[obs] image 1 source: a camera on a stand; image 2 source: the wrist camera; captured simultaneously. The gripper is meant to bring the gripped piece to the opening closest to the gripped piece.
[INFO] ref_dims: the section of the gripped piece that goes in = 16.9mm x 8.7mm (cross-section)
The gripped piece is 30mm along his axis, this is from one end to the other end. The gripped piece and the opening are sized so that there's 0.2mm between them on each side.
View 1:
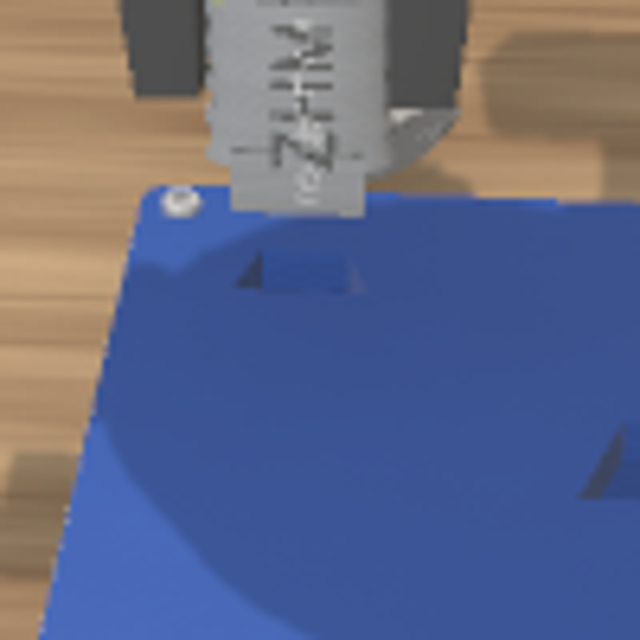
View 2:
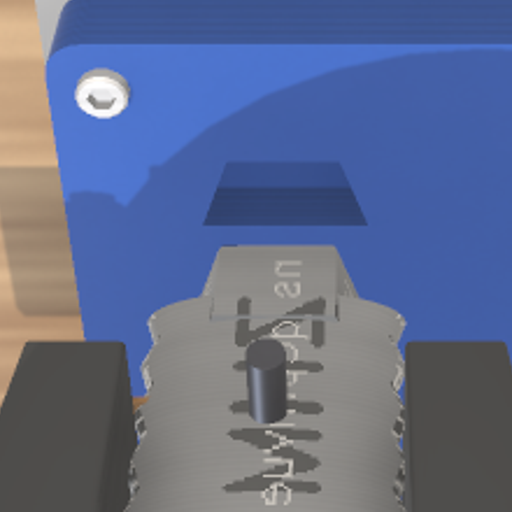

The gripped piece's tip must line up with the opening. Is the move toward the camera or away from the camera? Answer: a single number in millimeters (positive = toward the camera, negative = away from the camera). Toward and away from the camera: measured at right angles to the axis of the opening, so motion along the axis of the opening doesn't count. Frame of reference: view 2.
0.0
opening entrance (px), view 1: [302, 271]
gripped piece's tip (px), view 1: [301, 196]
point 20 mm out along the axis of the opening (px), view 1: [300, 138]
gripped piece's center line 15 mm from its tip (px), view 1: [299, 94]
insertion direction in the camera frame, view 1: [0.04, 0.86, 0.50]
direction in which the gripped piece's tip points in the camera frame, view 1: [0.04, 0.86, 0.50]
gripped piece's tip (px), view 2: [279, 276]
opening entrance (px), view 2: [284, 194]
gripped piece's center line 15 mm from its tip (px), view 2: [272, 403]
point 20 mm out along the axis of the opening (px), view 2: [275, 346]
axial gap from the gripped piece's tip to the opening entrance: 11.4 mm
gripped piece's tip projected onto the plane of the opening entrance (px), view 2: [284, 194]
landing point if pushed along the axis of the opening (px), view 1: [302, 271]

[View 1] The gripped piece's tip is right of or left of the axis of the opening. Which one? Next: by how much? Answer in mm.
0.0 mm
